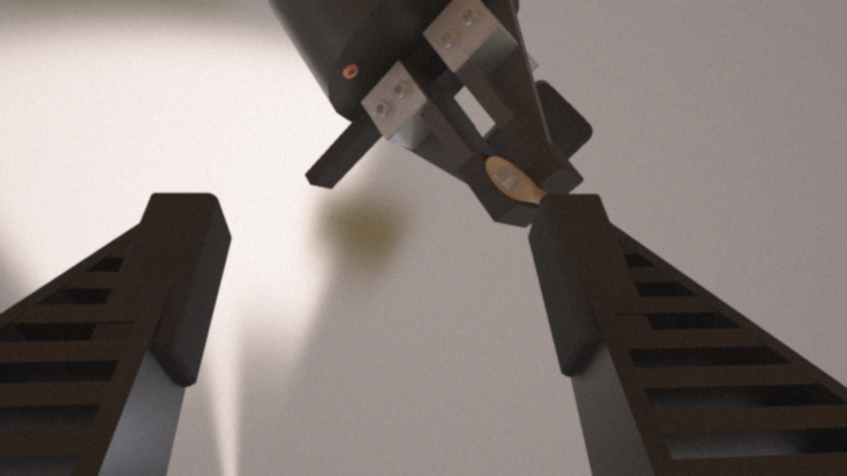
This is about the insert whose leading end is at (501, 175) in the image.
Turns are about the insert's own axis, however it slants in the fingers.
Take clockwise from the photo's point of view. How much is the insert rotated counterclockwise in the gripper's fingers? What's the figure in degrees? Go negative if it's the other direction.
8
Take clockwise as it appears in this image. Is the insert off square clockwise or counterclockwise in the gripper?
Counterclockwise
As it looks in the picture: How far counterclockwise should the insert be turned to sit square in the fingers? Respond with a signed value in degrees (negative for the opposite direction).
-8
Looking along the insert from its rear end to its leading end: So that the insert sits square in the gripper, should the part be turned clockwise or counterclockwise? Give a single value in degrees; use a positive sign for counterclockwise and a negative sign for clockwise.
8
